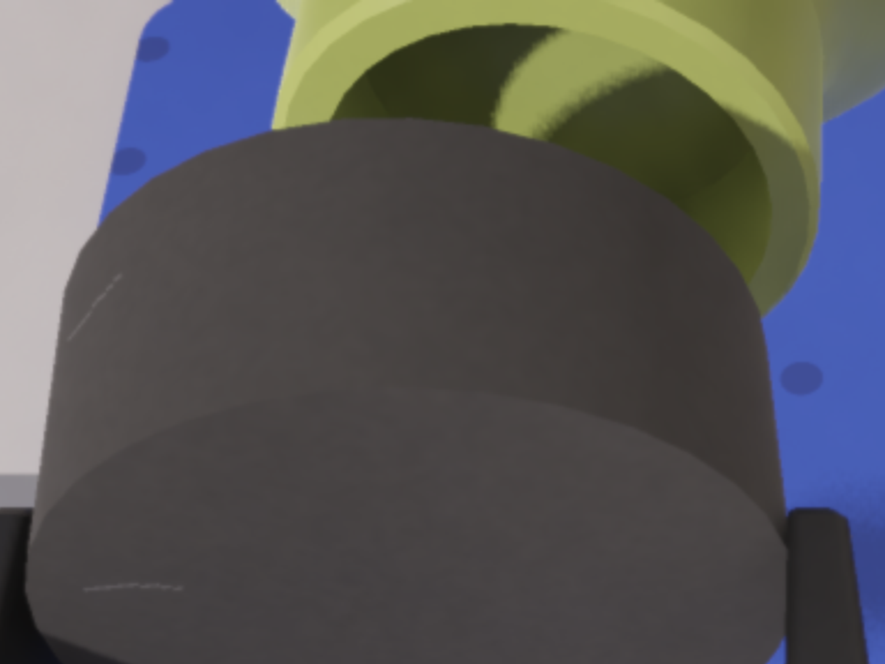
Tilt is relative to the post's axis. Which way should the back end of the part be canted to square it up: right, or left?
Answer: It should be canted left.

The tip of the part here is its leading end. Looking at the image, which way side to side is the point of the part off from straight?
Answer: Left

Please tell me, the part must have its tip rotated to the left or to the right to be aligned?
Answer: To the right.

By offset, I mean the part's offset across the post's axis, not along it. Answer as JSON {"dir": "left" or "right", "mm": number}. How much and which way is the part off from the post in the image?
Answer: {"dir": "left", "mm": 5.2}

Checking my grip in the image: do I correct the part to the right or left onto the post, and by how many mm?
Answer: Right, 5.2 mm

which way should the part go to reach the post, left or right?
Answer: right
